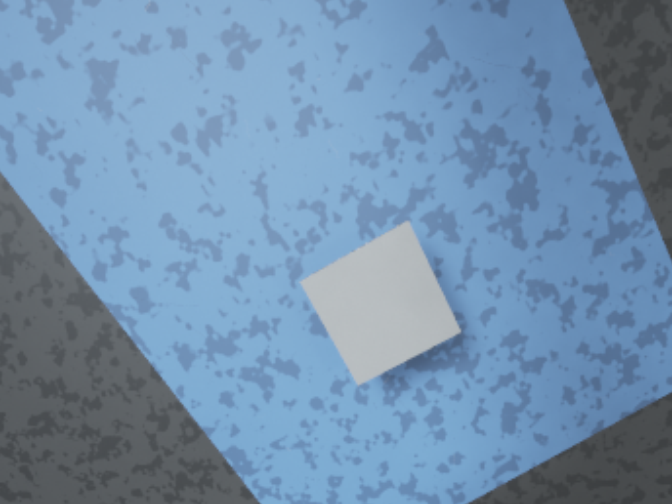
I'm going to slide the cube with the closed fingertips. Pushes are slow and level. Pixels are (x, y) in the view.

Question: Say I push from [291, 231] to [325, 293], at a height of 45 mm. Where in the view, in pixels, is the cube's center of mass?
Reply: [380, 300]

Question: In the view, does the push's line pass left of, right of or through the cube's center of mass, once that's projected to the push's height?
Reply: Left of it

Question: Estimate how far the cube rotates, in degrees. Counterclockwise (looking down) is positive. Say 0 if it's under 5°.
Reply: 15
